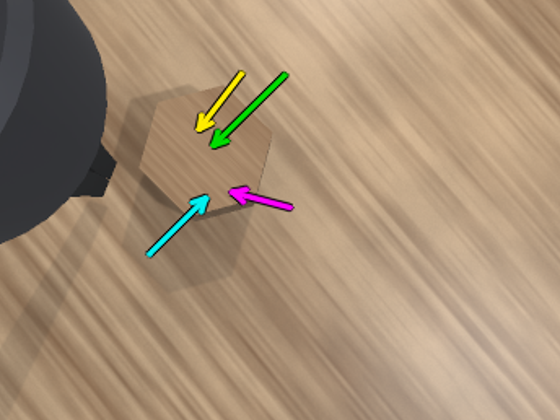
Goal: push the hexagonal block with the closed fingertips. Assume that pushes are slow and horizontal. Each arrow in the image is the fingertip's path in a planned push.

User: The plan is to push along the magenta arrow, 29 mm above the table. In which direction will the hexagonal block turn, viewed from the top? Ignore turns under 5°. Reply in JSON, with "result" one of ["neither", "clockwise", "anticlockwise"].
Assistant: {"result": "clockwise"}
